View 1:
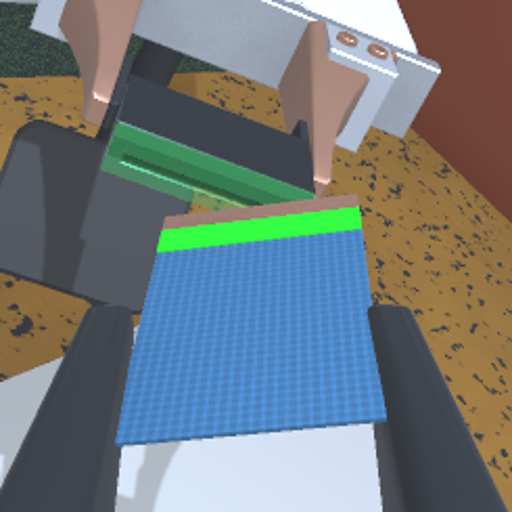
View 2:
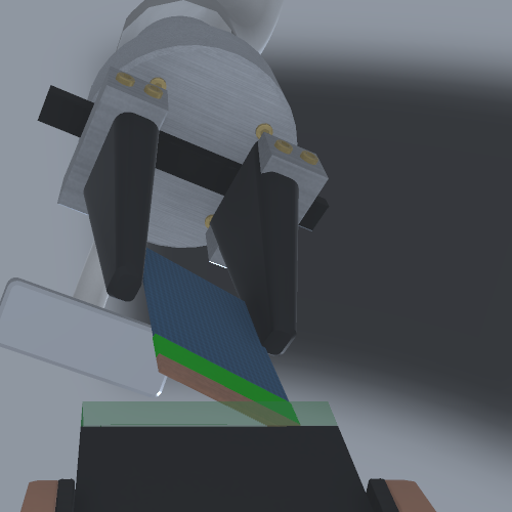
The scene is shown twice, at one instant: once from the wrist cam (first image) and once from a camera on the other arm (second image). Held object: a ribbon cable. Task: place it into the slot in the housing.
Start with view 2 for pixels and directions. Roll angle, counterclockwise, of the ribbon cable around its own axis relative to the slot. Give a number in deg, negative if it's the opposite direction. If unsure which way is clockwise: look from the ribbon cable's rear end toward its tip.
32

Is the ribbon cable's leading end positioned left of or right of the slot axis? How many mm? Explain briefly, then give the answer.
Tip at (235, 407), slot at (203, 419)
Gap along the axis ≈ 9.3 mm
Pushed straight in, it lands at (244, 447)
Its miss has a component of 34.8 px right
Scale that way ≈ 6.72 px/mm
Offset = 34.8 / 6.72 = 5.2 mm
=> Right, 5.2 mm

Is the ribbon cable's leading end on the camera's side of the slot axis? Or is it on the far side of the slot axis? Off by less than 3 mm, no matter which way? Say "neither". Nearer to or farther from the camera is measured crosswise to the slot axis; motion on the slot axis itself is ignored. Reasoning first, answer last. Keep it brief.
View 2: tip at (235, 407), slot at (203, 419)
View 1: tip at (260, 207), slot at (210, 190)
Let g be the gap along the axis, d the offset away from view 2's camera, and s the offset to the right in view 2
s ≈ 5.2 mm
In view 2 it looks 1.2 mm out along the axis: 0.66 g - 0.75 d + 0.03 s = 1.2
In view 1 it looks 7.9 mm across the axis (right is positive): 0.51 d + 0.86 s = 7.9
Solving: g = 9.2 mm, d = 6.7 mm
=> Far side

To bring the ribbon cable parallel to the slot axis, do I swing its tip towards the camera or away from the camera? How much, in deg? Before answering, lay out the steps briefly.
Tip at (235, 407)
30 mm back along its center line: (204, 313)
If it were straight, that would be at (213, 310)
The difference has a component of 1.4 px away from the camera
At about 4.15 px/mm, that's 1.4 / 4.15 = 0.3 mm
Its rear end leans asin(0.3 / 30) = 1° that way, so its tip points towards the camera
=> Away, 1 degree

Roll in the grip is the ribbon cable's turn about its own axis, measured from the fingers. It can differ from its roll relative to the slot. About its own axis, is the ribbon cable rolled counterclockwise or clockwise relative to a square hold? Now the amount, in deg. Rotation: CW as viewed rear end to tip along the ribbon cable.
Counterclockwise, 9 degrees

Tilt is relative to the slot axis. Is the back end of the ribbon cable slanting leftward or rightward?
It slants leftward.
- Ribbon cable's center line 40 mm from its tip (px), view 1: (249, 385)
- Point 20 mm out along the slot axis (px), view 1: (205, 263)
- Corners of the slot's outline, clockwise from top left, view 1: (124, 155), (296, 217), (292, 224), (121, 162)
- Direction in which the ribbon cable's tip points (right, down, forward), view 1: [0.04, -0.42, 0.91]
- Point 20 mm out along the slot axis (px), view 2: (191, 341)
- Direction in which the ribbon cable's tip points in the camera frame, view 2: [0.06, 0.44, -0.90]
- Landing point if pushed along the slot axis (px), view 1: (260, 176)
